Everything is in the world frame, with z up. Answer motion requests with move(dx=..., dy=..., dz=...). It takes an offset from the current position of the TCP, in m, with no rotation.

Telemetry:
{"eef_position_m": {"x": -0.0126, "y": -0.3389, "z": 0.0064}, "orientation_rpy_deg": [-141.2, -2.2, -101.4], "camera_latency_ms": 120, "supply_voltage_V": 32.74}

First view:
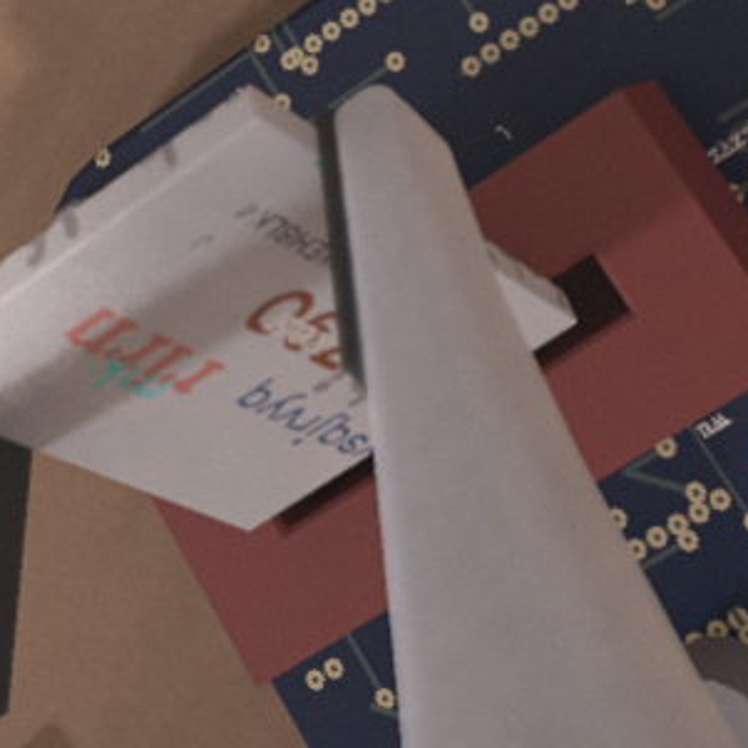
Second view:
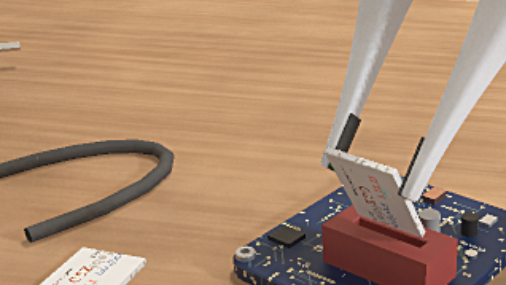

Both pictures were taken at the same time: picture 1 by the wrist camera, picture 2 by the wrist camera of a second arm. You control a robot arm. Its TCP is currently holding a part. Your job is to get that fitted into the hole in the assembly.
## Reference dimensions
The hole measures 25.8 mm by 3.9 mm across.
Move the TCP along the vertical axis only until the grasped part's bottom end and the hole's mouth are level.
move(dx=0.0000, dy=0.0000, dz=-0.0034)
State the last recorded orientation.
[-141.2, -2.2, -101.4]
